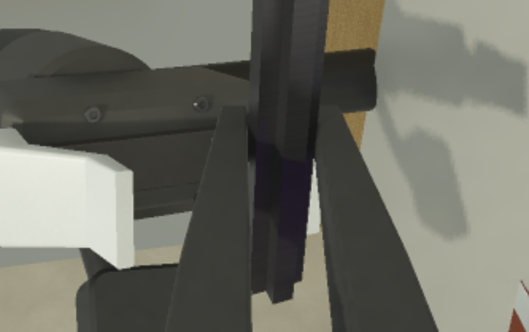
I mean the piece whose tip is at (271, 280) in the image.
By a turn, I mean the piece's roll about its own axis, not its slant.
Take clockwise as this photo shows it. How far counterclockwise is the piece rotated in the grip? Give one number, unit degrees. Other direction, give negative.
20.1
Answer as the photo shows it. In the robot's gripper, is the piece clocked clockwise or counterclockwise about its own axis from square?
counterclockwise
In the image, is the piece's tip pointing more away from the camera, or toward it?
away
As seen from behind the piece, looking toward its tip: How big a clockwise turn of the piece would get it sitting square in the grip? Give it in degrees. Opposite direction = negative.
20.1
